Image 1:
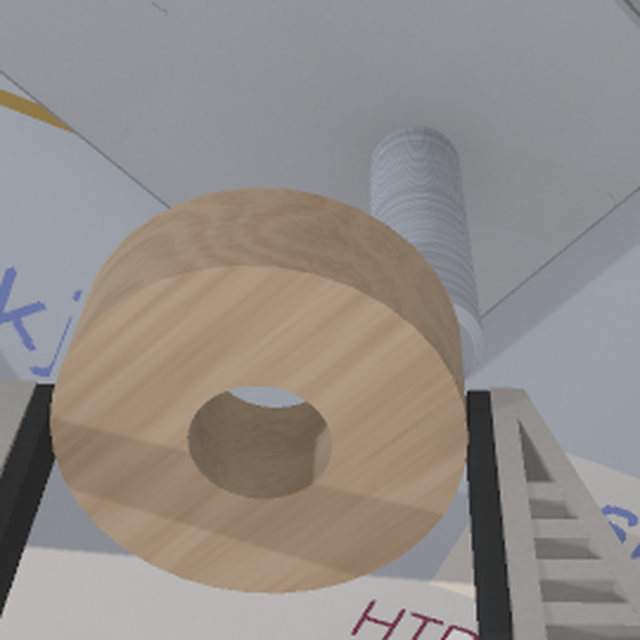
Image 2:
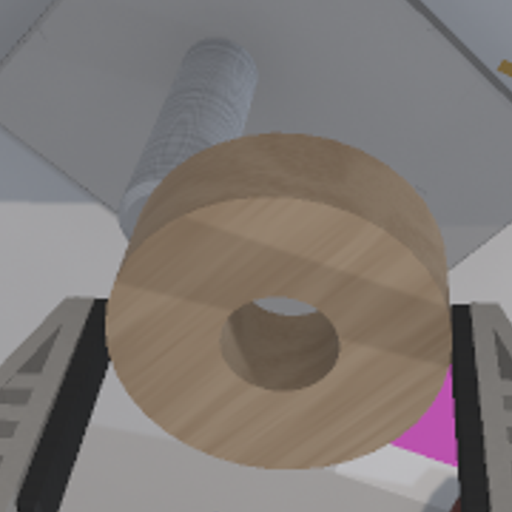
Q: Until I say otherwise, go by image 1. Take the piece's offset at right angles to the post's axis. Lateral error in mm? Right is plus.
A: -17.3 mm
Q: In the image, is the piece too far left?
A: Yes
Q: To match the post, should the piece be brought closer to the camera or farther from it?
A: Farther
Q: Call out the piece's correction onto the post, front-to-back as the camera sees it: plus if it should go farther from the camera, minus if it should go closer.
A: +2.9 mm
